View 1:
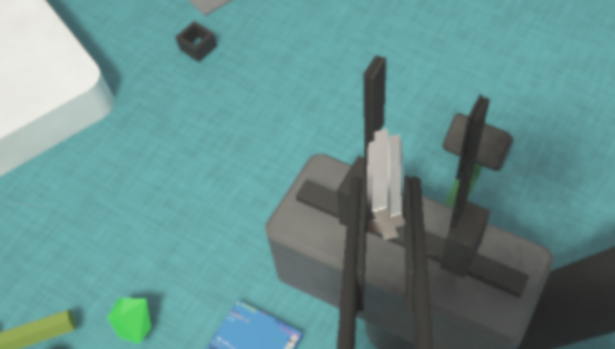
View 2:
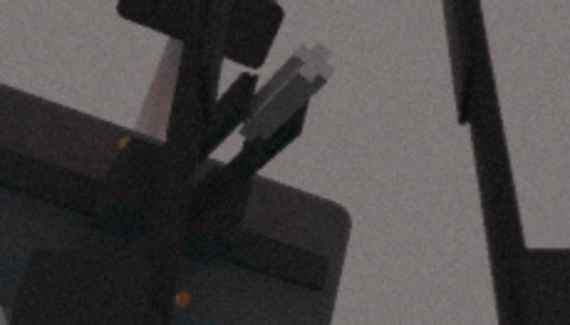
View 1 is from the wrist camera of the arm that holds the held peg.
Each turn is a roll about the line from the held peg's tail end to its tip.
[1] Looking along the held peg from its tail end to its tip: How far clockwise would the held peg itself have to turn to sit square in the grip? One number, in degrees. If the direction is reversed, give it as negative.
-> 19
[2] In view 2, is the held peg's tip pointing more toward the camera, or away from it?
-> Toward
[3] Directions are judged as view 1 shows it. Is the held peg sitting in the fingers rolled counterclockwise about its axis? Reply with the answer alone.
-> Yes
